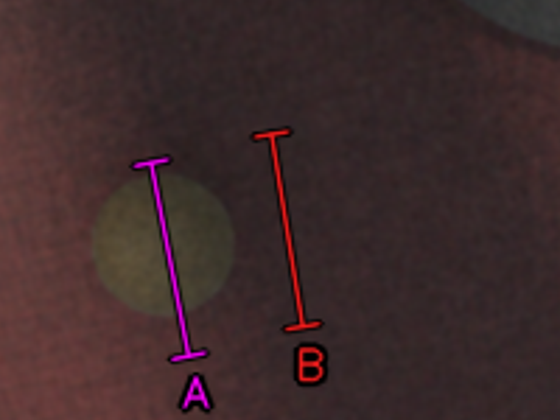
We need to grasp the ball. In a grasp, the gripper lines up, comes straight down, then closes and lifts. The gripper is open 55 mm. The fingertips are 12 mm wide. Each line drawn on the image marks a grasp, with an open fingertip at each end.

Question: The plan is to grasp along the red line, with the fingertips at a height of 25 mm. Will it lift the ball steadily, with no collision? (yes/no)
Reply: no
